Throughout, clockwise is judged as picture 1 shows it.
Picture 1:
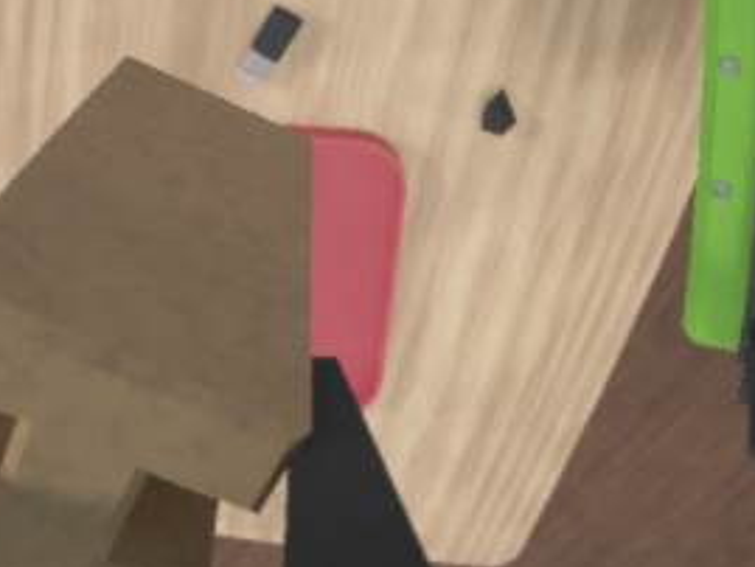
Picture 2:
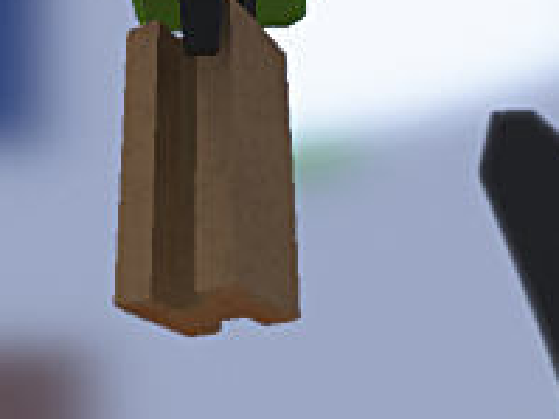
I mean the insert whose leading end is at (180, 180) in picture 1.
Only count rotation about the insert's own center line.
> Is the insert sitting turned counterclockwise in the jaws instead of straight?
No

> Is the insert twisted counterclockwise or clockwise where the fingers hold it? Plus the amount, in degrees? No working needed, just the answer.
Clockwise, 26.5°
